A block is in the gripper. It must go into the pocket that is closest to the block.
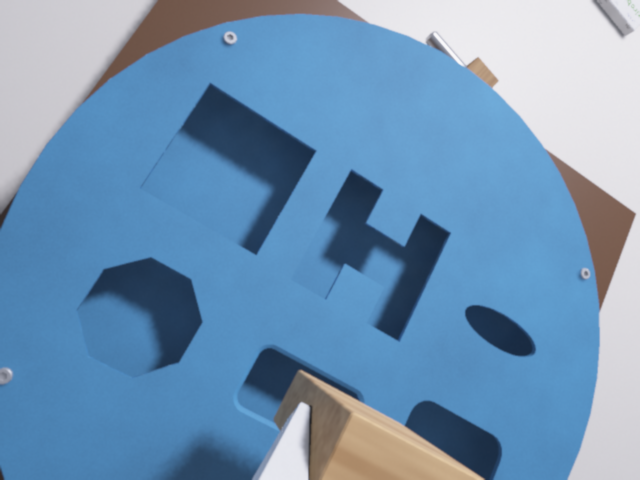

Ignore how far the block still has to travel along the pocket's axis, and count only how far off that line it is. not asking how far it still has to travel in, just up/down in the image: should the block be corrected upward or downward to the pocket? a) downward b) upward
a

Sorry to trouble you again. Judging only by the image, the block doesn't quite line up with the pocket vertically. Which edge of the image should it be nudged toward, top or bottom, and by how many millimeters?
Bottom, 2 mm

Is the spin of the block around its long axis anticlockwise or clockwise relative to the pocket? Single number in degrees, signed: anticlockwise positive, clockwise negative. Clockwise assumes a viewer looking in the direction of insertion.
0.0

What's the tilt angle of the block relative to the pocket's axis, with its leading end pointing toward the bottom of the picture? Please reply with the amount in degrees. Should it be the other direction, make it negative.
0.0

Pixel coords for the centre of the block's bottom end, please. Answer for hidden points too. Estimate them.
(339, 422)

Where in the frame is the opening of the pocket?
(301, 400)

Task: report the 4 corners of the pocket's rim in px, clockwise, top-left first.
(264, 344), (364, 397), (337, 455), (233, 402)

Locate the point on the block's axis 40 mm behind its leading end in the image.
(387, 467)

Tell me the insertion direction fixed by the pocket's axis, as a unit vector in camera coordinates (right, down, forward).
[-0.27, 0.11, 0.96]

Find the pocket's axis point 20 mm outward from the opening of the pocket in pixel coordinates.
(313, 413)

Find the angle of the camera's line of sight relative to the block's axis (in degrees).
23.6 deg

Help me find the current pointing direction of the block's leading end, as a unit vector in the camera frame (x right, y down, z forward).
[-0.27, 0.11, 0.96]

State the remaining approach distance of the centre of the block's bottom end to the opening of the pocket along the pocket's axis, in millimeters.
40 mm

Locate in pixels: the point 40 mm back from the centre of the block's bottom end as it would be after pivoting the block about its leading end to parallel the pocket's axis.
(387, 467)

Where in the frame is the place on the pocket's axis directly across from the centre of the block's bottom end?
(329, 428)

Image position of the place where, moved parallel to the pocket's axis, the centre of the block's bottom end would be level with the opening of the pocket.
(309, 395)
